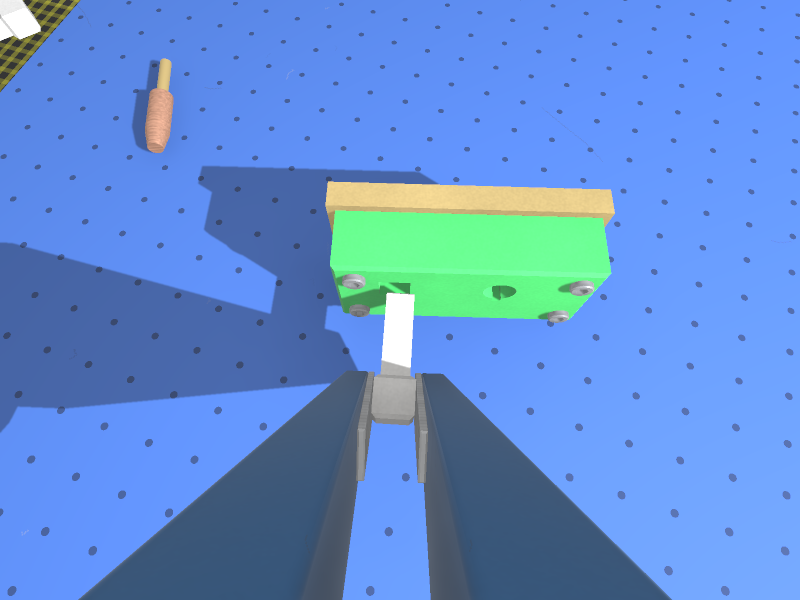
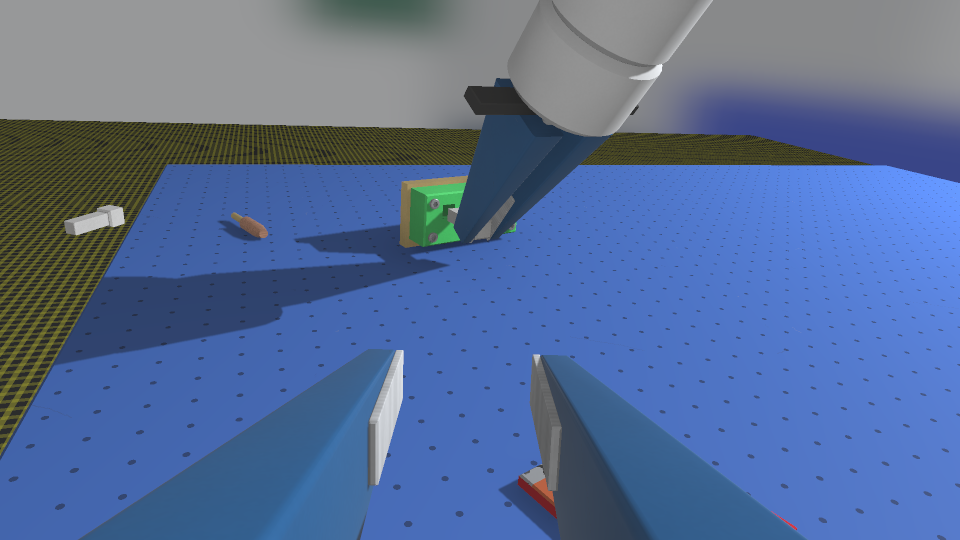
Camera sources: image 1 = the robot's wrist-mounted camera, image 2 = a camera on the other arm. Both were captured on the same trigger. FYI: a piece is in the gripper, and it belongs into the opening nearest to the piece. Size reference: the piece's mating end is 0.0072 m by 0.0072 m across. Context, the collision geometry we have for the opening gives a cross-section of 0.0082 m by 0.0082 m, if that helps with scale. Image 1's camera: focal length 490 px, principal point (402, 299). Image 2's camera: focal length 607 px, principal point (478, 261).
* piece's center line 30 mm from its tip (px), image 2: (482, 229)
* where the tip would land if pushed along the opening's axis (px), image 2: (450, 213)
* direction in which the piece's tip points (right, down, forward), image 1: [0.06, -0.92, 0.39]
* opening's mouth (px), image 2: (448, 211)
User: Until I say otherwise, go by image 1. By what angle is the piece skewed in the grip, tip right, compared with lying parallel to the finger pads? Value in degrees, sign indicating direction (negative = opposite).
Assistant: 2
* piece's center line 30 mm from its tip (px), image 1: (393, 412)
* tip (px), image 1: (400, 298)
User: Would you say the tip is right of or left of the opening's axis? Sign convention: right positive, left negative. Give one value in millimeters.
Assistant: 2
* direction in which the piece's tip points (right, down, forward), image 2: [-0.56, -0.33, 0.76]
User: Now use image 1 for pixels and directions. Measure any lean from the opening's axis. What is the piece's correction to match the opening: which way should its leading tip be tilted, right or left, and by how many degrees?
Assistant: Left, 2 degrees
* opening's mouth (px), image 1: (394, 289)
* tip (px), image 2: (452, 214)
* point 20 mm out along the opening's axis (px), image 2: (468, 221)
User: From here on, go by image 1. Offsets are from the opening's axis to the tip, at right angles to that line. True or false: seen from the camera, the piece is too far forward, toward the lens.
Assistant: False
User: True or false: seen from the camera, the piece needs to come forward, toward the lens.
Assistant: True
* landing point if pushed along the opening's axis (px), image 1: (400, 291)
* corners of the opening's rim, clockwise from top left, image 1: (378, 282), (410, 283), (409, 295), (379, 294)
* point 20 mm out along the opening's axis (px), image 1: (391, 362)
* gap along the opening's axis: 2 mm
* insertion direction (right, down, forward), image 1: [0.03, -0.92, 0.39]
